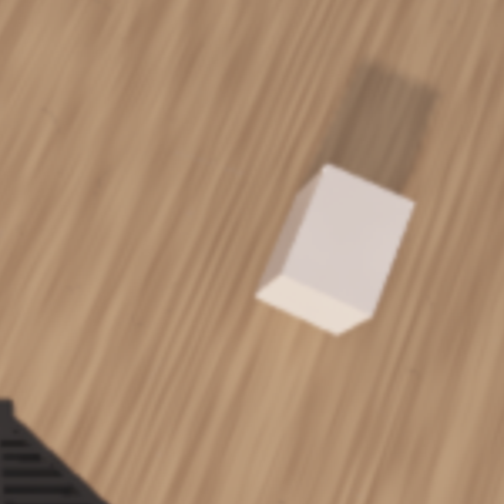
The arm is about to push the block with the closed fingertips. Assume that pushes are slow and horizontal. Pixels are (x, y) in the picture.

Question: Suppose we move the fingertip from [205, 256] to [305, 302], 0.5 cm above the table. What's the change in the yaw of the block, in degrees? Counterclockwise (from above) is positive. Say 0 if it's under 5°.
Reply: 48

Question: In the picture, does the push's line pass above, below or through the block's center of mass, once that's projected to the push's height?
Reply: Below it

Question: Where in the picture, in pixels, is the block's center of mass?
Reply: [331, 251]

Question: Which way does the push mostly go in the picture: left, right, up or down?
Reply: right
